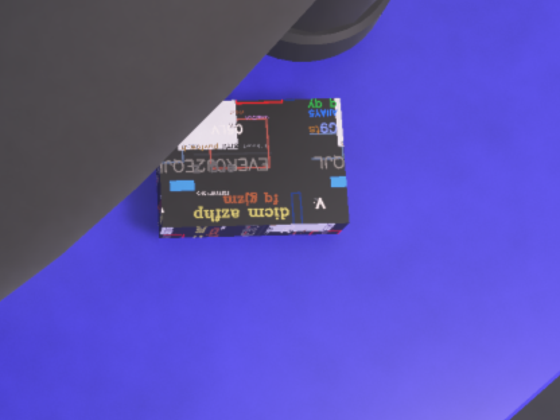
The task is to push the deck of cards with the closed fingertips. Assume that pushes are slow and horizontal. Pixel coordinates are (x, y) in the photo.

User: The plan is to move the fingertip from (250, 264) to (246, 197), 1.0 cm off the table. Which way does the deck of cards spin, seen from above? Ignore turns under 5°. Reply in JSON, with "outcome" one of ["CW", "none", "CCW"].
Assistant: {"outcome": "none"}
